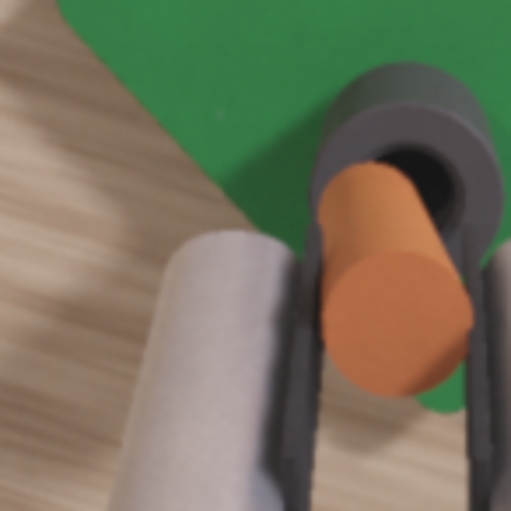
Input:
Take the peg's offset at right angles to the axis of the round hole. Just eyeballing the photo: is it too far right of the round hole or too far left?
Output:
It's too far left.
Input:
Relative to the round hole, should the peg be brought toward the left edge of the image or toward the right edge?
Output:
It should be brought toward the right edge.
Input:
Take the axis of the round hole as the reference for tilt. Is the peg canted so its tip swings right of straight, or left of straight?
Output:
Left
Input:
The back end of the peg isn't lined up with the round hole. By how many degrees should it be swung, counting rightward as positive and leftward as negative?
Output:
-3°
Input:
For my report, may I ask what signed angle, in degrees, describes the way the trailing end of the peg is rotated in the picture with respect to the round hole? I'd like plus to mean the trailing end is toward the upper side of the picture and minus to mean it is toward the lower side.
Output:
+6°
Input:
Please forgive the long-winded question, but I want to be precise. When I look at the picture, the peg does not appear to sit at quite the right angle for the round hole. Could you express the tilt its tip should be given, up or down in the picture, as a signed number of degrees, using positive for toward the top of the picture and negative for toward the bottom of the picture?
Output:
+6°
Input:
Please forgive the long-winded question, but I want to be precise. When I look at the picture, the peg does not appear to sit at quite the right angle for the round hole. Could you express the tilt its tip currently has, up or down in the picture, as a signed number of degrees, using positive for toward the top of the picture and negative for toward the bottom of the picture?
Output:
-6°
